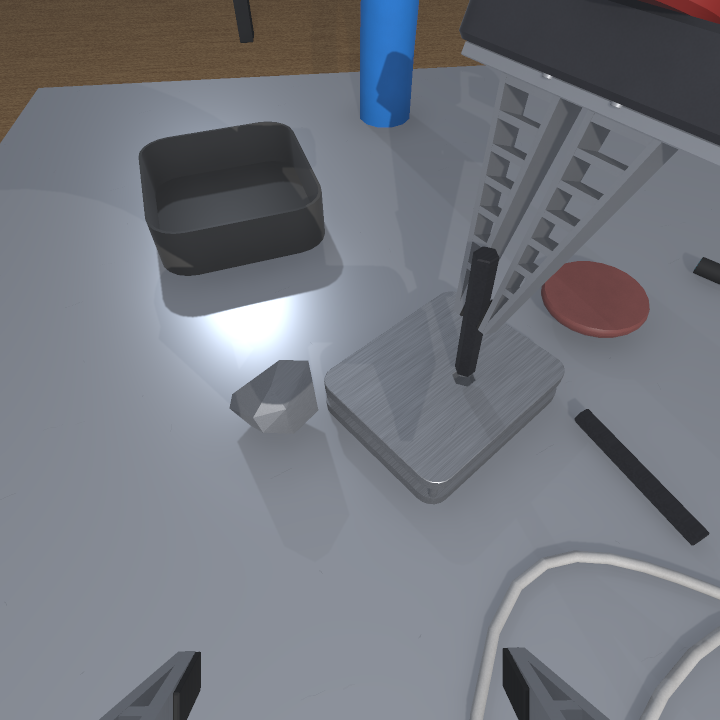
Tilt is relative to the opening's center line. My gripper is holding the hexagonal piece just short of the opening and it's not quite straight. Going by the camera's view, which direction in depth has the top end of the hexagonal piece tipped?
Toward the camera
